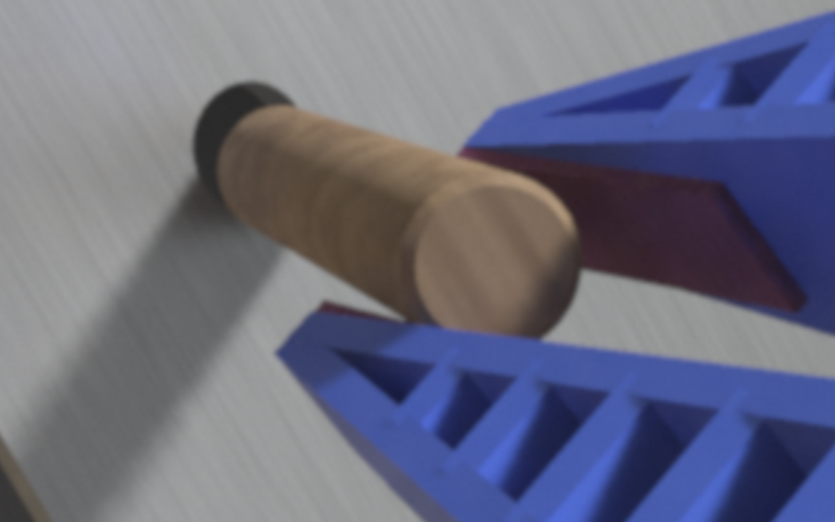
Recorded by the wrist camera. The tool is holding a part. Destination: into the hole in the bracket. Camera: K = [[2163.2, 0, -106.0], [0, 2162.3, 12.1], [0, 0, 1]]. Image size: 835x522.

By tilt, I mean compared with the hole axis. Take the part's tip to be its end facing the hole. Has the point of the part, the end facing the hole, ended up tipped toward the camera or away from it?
Away from it

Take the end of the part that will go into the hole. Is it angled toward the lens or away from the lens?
Away from the lens

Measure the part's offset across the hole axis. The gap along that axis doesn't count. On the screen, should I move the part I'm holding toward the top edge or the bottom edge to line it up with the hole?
top

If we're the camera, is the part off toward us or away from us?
away from us

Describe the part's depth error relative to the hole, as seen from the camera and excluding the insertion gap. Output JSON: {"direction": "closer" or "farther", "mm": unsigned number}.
{"direction": "farther", "mm": 1.4}

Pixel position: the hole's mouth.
(251, 145)

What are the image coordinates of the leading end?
(279, 169)

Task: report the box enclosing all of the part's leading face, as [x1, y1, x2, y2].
[225, 114, 334, 224]

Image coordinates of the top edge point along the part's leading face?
(283, 114)

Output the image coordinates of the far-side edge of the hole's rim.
(309, 149)

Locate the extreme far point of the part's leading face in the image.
(334, 173)

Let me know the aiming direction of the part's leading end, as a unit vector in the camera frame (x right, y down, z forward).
[-0.04, -0.03, 1.00]

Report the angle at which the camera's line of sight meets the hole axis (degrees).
27

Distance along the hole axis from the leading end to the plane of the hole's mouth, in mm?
2.8 mm

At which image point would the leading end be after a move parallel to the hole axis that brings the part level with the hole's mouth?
(264, 168)
